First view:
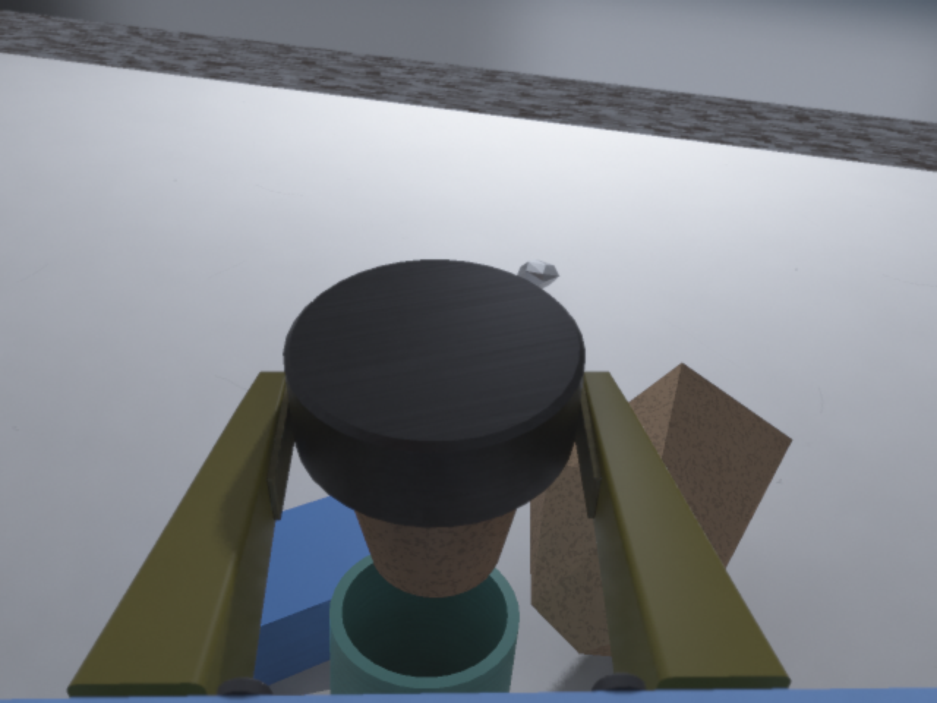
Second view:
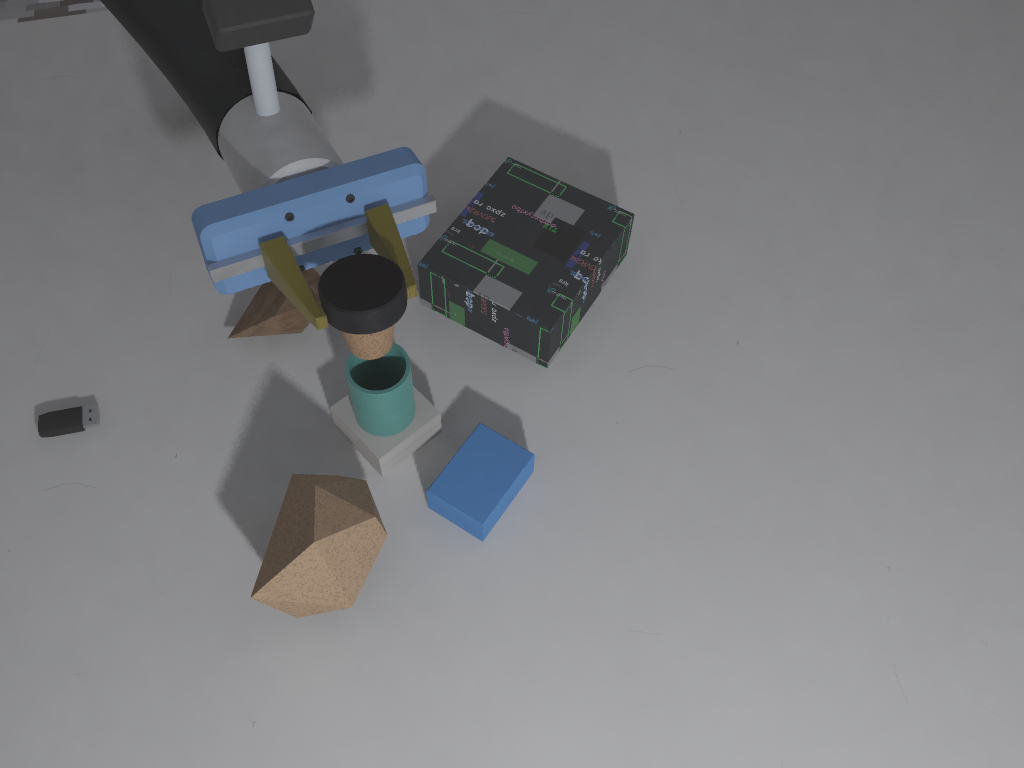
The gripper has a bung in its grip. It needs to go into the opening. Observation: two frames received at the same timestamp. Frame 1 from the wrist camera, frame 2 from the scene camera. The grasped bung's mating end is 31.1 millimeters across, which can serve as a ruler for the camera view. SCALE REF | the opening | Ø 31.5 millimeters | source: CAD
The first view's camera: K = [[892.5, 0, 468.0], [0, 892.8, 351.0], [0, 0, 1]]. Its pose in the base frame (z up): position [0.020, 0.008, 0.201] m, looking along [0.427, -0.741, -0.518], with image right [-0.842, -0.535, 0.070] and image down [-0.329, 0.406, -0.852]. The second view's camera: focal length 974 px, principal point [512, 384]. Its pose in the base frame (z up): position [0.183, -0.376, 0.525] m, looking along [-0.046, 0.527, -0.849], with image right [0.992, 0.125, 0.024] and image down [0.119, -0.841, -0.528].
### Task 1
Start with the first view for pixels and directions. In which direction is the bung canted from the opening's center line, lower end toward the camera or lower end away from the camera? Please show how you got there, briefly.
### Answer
If it were straight, the bung would be seen about 47° from end-on
It's seen about 39° from end-on
Its top leans 47 - 39 = 8° toward the camera, so its lower end points away from the camera
Answer: Away

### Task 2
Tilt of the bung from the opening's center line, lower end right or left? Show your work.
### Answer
Lower end at [436, 541]
30 mm back along its center line: [435, 417]
If it were straight, that would be at [445, 401]
The difference has a component of 9.0 px left
At about 6.37 px/mm, that's 9.0 / 6.37 = 1.4 mm
Its top leans asin(1.4 / 30) = 3° that way, so its lower end points right
Answer: Right

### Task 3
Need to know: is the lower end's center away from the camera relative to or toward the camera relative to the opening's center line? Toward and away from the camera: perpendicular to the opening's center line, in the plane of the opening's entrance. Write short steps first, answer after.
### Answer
The first view: lower end at [436, 541], opening at [425, 608]
The second view: lower end at [370, 343], opening at [377, 366]
Let g be the gap along the axis, d the offset away from the first view's camera, and s the offset to the right in the first view
s ≈ 1.1 mm
In the first view it looks 11.5 mm out along the axis: 0.68 g + 0.74 d = 11.5
In the second view it looks 12.7 mm out along the axis: 0.55 g - 0.82 d - 0.18 s = 12.7
Solving: g = 19.7 mm, d = -2.5 mm
Answer: Toward
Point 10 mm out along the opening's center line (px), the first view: [427, 570]
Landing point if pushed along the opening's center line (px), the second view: [374, 363]
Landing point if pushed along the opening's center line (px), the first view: [430, 619]

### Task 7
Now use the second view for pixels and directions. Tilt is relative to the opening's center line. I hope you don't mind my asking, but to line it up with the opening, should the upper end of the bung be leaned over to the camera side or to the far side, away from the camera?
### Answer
Camera side

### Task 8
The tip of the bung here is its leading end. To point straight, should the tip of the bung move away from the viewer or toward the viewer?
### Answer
away
